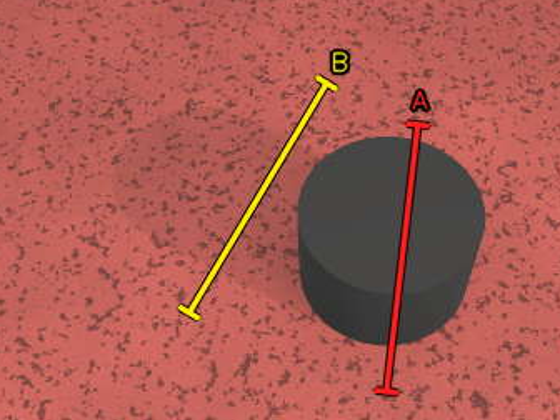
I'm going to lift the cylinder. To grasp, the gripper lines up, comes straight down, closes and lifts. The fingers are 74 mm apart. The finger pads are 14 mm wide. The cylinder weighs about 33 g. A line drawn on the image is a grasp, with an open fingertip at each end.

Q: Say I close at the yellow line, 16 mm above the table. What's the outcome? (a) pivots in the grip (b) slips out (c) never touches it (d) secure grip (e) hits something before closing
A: c
